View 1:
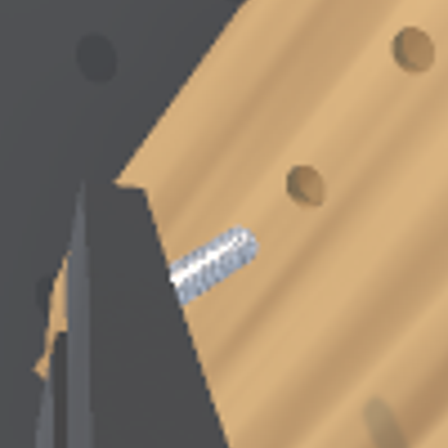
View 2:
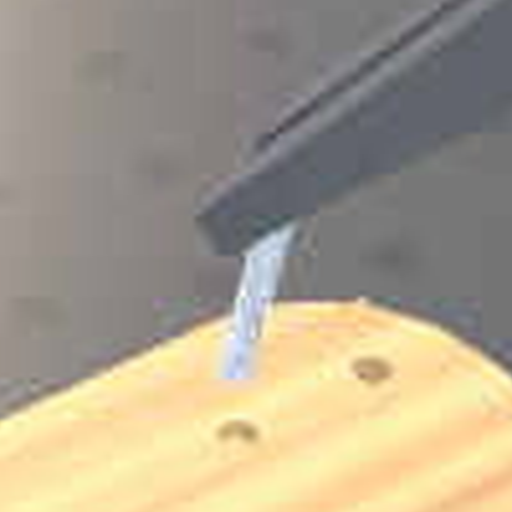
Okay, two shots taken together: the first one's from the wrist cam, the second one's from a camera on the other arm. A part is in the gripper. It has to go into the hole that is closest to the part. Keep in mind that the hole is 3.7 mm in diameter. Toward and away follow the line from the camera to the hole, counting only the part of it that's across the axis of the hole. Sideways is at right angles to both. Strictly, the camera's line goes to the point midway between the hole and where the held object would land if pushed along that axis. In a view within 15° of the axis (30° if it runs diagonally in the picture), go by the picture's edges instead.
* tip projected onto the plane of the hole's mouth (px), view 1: [295, 213]
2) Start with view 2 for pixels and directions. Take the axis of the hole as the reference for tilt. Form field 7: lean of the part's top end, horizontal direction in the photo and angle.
Right, 6.1°
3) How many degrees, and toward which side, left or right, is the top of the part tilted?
6.1 degrees, right
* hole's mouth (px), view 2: [239, 434]
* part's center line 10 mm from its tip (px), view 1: [183, 281]
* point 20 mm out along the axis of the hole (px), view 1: [171, 261]
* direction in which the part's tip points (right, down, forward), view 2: [-0.14, 0.64, 0.76]
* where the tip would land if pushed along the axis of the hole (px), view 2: [222, 449]
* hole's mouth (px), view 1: [305, 187]
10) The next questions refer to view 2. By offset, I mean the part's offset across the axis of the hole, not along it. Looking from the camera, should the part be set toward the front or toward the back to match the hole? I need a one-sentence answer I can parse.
It should be set toward the back.
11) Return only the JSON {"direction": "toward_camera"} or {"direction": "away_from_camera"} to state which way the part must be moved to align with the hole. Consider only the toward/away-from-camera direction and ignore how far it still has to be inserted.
{"direction": "away_from_camera"}
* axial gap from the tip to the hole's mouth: 9 mm
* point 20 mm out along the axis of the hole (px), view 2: [266, 254]
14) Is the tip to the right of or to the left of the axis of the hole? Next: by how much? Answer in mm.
1 mm left
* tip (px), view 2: [232, 375]
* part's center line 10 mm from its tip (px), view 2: [259, 282]
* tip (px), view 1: [241, 244]
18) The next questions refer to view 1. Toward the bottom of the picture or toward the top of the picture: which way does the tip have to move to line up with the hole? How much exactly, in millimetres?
1 mm up
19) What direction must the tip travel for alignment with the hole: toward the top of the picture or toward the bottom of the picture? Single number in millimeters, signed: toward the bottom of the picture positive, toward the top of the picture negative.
-1
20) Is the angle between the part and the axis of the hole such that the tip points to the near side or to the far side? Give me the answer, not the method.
far side
